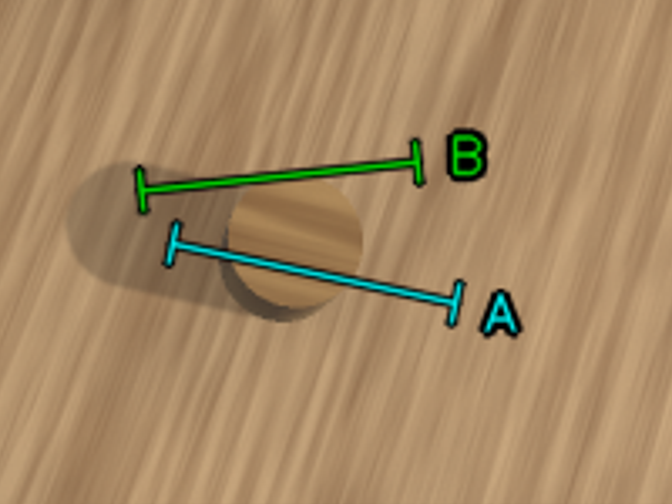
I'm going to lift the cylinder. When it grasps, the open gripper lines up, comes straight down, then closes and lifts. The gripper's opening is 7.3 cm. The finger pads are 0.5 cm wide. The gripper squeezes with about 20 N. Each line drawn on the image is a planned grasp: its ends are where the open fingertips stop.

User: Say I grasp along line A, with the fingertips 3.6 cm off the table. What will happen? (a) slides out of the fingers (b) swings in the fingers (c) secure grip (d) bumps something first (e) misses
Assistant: e
